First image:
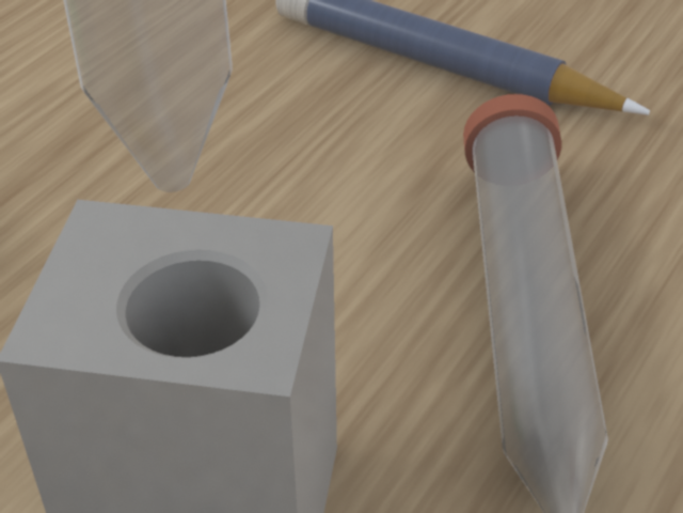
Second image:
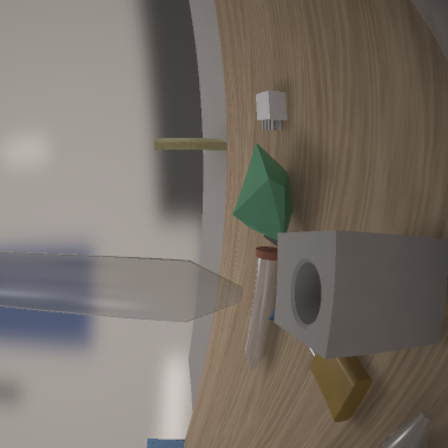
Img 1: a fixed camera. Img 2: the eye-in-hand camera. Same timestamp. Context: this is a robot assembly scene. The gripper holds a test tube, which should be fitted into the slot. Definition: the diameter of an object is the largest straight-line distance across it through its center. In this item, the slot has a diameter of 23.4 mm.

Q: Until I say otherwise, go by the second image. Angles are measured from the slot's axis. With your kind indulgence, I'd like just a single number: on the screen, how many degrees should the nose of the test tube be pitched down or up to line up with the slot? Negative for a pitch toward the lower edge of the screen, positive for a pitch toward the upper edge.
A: +3°
